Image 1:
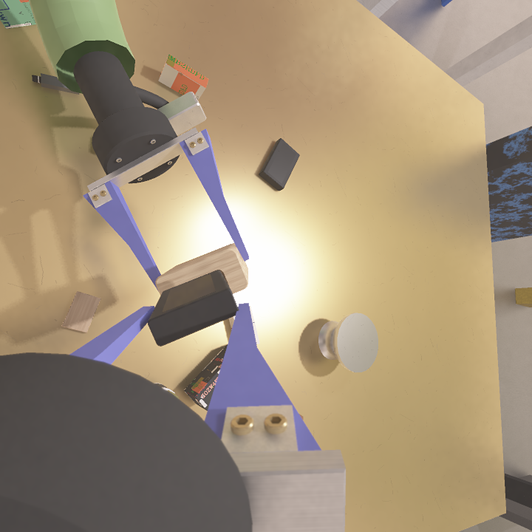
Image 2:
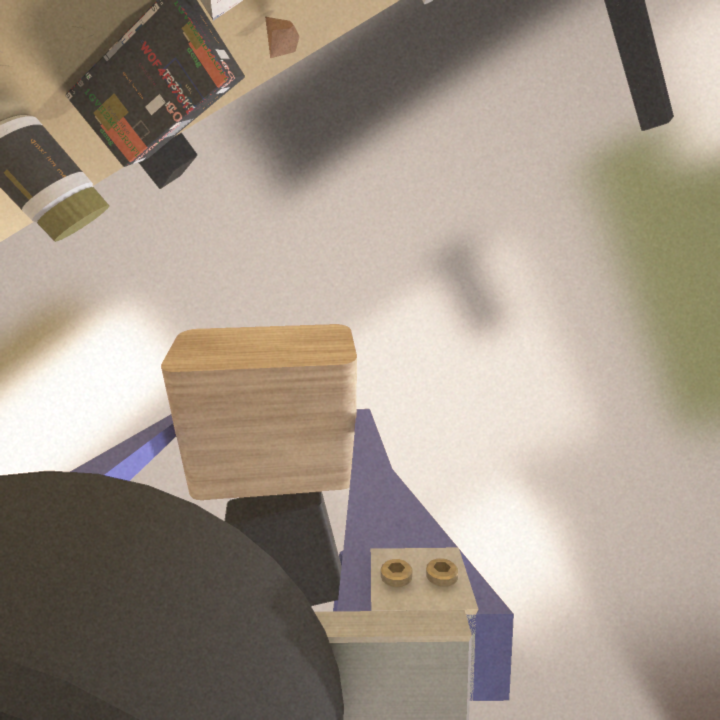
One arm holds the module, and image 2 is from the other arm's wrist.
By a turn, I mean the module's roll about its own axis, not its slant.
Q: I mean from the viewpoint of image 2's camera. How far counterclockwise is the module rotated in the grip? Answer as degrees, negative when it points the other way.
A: -18
